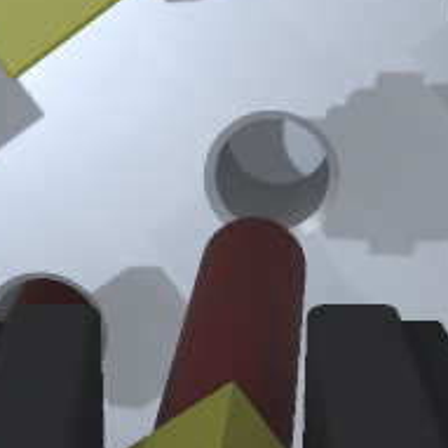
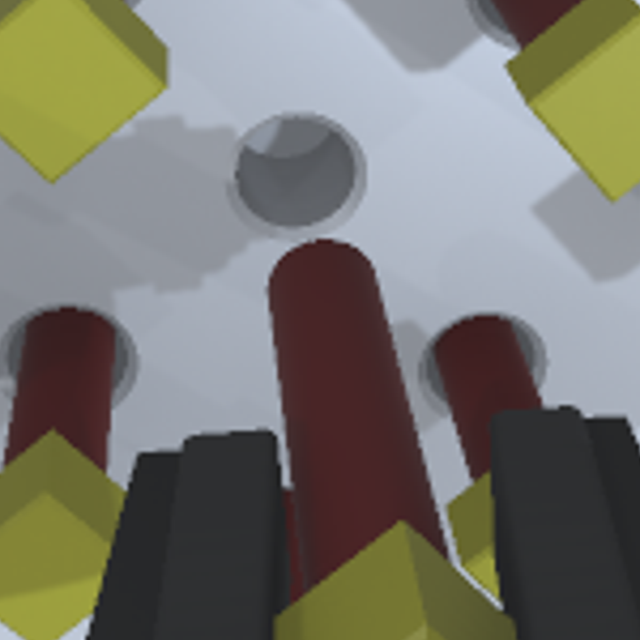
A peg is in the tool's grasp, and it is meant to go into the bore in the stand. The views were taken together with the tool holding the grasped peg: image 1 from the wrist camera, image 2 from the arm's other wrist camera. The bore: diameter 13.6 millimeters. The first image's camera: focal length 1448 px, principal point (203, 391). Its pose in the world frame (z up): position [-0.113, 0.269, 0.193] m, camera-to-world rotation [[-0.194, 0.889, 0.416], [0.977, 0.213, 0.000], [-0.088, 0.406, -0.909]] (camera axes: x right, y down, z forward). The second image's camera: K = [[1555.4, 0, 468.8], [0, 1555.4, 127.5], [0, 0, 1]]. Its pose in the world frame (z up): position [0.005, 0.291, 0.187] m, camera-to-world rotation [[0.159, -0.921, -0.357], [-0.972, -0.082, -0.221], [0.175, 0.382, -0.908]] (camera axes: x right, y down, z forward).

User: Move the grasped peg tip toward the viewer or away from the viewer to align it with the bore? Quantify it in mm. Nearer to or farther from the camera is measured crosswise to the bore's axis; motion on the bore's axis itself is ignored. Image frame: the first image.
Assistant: 1.3 mm toward

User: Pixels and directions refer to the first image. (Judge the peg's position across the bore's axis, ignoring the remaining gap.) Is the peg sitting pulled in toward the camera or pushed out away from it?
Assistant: Pushed out away from the camera, 1.3 mm.

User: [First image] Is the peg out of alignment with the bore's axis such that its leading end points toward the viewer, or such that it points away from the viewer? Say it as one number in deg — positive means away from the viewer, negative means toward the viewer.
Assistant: 0.0

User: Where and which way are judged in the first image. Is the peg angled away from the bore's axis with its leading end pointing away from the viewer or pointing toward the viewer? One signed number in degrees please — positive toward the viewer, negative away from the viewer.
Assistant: 0.0
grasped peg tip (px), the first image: (253, 267)
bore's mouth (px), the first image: (271, 178)
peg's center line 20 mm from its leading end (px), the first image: (239, 343)
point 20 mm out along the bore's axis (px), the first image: (262, 230)
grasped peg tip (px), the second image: (322, 288)
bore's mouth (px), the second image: (296, 178)
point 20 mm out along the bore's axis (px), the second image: (311, 260)
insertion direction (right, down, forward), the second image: [-0.17, -0.38, 0.91]
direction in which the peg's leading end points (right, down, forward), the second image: [-0.18, -0.38, 0.91]
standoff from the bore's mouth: 28.3 mm
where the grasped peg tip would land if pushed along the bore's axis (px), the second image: (300, 168)
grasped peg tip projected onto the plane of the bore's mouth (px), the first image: (267, 188)

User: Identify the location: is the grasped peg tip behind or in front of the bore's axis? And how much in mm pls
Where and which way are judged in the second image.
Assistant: 1.2 mm in front
